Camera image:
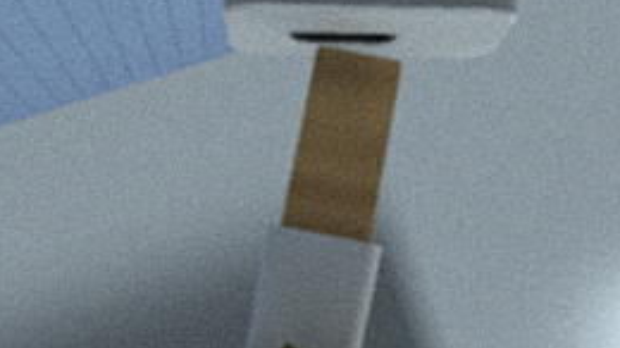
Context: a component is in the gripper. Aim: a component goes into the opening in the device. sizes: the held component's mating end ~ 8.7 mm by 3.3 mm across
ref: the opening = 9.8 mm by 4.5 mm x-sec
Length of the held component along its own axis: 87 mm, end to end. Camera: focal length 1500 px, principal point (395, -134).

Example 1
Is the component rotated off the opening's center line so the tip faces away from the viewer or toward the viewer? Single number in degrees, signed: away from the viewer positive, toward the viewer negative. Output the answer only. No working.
6
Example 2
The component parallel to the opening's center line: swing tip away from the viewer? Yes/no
no
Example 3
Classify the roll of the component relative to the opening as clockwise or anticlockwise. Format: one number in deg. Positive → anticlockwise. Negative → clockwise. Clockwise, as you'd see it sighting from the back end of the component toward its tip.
0
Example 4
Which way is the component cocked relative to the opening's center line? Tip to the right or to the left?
right
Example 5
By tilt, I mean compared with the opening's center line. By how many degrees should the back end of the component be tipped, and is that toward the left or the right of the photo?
10°, toward the right.
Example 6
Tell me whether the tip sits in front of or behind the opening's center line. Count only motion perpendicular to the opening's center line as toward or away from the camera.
behind
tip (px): (359, 57)
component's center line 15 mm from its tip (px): (330, 205)
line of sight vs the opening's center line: 79°
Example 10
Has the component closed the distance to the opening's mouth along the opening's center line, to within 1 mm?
yes
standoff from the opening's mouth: 1.0 mm
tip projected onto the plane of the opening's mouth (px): (359, 47)
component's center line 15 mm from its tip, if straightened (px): (357, 210)
